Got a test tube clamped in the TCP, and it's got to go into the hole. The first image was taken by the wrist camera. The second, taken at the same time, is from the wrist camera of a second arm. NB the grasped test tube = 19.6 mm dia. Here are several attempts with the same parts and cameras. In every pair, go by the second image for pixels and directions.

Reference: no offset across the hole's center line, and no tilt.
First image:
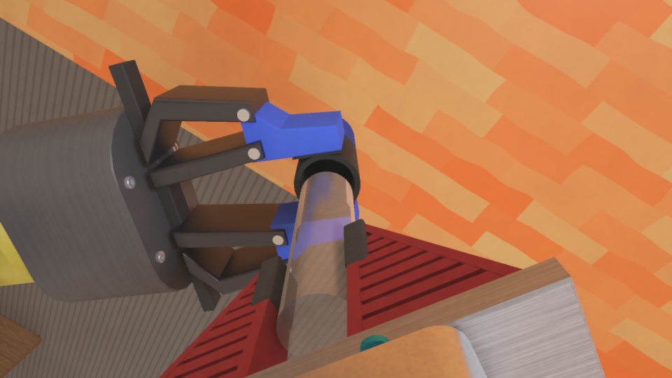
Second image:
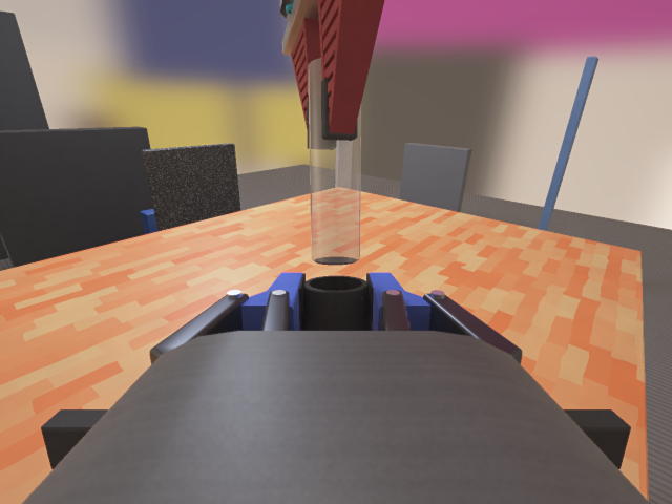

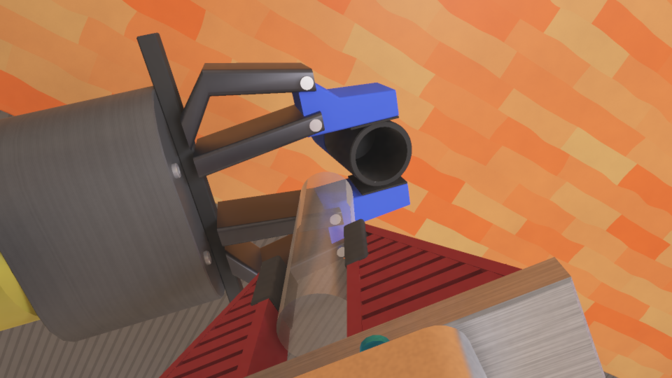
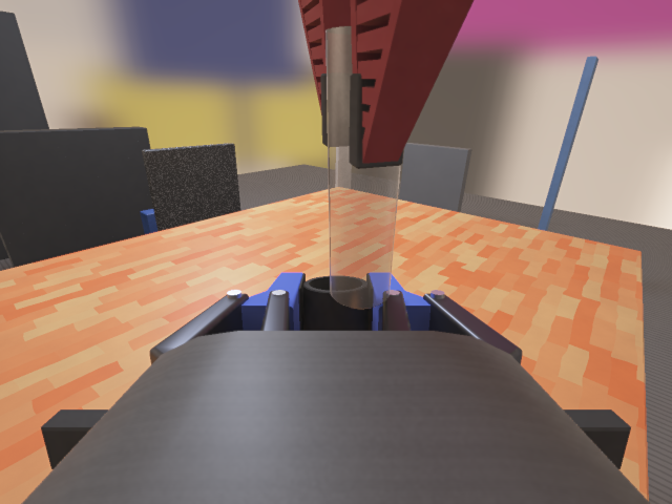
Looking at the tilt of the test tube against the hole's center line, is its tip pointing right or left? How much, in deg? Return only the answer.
1 deg left
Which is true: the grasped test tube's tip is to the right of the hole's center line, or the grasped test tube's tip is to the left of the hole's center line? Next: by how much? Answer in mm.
8.6 mm right
